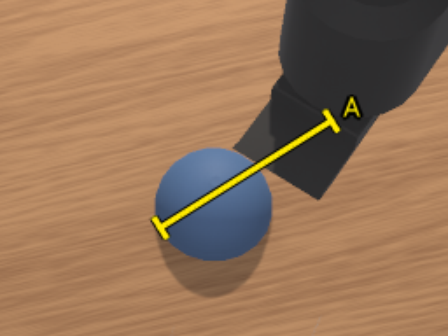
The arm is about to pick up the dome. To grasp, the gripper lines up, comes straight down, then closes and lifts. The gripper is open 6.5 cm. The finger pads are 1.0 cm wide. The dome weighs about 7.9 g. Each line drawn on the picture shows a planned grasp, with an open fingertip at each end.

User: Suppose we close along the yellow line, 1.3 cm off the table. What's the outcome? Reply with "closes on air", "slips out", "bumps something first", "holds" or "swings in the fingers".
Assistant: slips out
